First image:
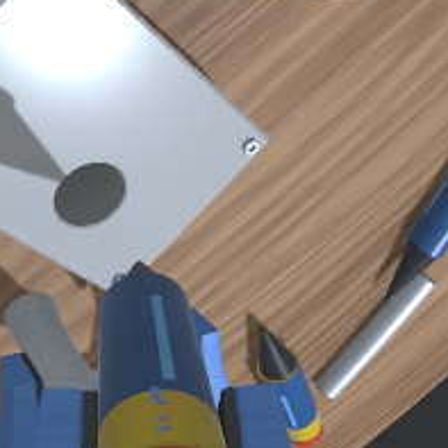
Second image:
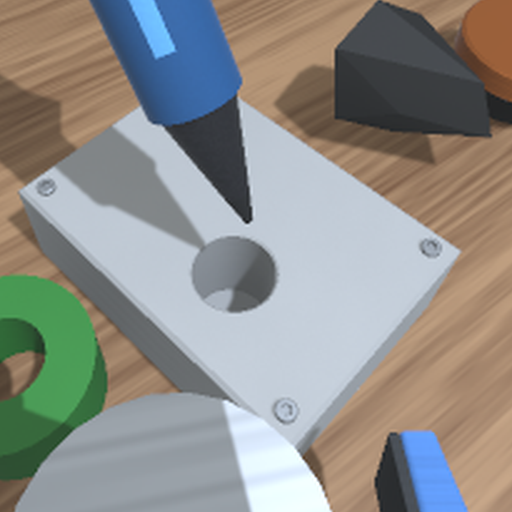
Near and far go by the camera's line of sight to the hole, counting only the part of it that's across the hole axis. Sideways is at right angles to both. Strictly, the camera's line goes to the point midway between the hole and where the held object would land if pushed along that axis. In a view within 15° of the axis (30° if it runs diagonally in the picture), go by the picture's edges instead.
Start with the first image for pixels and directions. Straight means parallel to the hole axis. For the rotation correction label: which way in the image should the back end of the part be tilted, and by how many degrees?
Right, 9°
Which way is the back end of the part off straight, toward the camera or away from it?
Toward the camera, by 29°.
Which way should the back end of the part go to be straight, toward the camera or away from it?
Away from the camera, by 29°.
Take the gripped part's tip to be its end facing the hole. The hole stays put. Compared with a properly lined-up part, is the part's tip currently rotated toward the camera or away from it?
The tip is rotated 29° away from the camera.
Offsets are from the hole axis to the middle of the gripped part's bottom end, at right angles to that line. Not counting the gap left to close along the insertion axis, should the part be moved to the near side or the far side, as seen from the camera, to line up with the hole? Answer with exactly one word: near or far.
near
